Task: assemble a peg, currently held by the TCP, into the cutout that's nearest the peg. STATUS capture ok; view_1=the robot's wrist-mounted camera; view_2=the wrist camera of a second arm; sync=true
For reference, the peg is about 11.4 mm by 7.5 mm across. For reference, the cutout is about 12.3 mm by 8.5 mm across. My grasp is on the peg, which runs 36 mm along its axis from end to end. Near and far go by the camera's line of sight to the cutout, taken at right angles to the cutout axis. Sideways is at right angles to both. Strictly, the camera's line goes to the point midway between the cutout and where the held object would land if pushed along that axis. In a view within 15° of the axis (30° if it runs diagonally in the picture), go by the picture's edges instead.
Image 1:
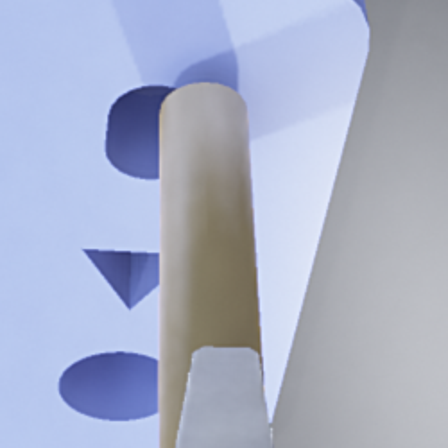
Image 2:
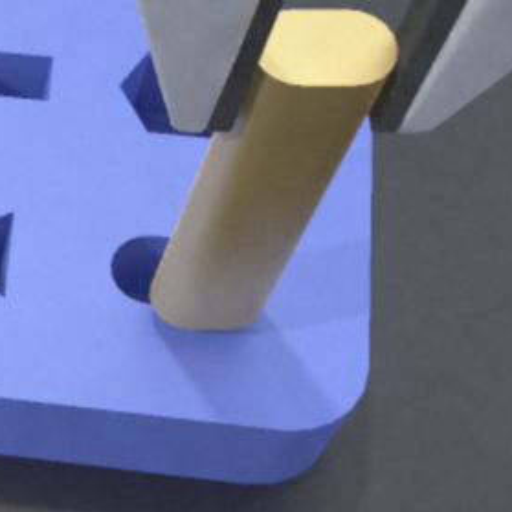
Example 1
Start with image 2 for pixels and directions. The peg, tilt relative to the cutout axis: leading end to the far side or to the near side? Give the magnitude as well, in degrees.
0°

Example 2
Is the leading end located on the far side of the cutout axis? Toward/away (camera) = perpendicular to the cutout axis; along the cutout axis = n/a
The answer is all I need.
No

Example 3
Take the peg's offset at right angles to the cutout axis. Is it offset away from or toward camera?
Toward

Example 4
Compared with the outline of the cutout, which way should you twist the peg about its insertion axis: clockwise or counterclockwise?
Twist it clockwise.

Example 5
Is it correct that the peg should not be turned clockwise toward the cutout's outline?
No

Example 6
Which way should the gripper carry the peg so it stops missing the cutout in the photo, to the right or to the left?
It should carry it to the left.

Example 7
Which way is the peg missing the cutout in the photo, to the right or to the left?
It's missing it to the right.
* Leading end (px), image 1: (204,129)
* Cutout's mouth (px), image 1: (153,133)
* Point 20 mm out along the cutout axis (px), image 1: (152,324)
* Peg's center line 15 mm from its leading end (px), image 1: (208,270)
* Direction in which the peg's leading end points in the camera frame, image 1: [-0.03, -0.64, 0.77]
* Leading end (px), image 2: (206,296)
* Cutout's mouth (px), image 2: (170,271)
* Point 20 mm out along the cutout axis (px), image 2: (222,148)
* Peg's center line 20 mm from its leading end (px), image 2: (265,173)
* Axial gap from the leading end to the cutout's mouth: 2.2 mm
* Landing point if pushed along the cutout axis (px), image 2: (201,308)
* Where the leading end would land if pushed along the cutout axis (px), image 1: (203,110)
